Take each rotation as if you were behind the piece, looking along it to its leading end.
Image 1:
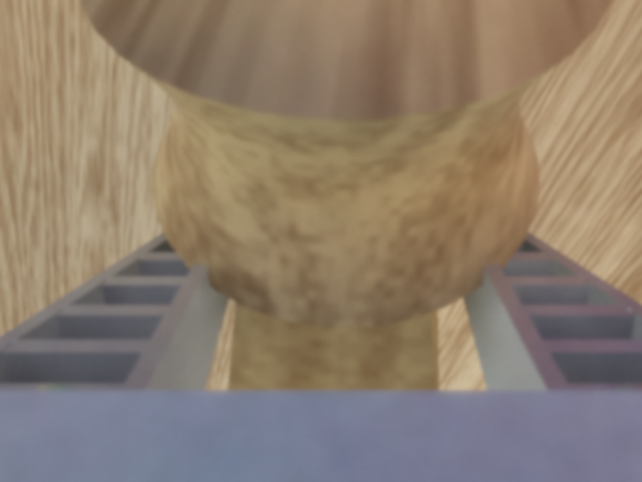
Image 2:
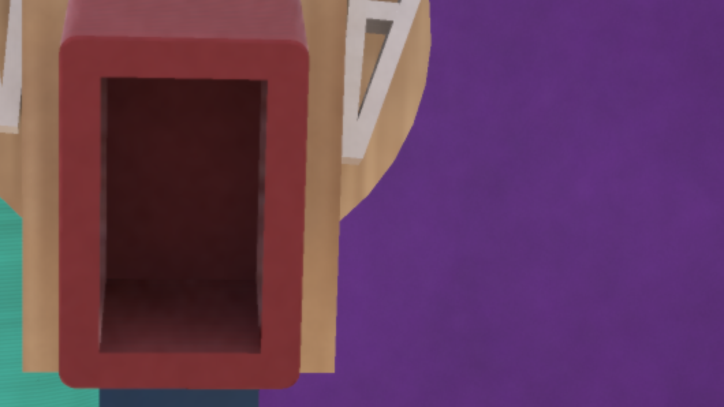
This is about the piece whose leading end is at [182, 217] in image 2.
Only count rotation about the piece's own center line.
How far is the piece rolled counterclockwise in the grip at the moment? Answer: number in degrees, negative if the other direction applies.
-5

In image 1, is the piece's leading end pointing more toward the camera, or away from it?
away
